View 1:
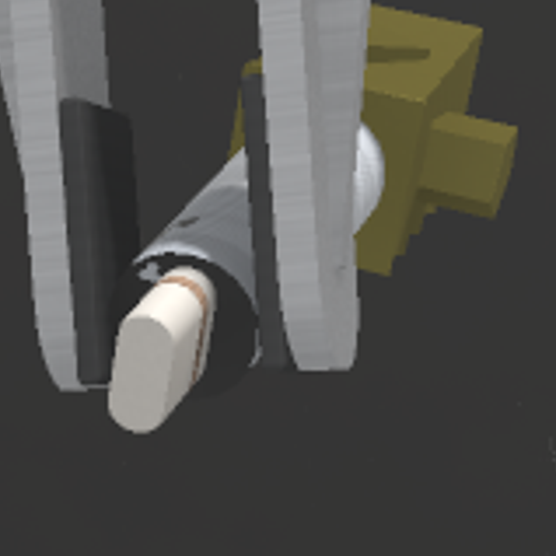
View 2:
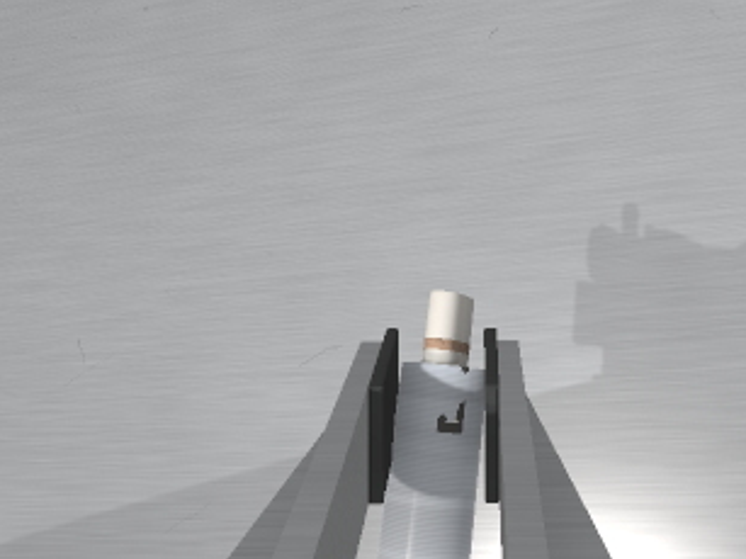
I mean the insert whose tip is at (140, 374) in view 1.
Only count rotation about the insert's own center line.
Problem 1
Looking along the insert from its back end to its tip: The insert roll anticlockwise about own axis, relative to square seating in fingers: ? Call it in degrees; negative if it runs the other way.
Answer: 19
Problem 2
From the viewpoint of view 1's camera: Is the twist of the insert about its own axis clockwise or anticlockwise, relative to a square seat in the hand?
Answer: Clockwise
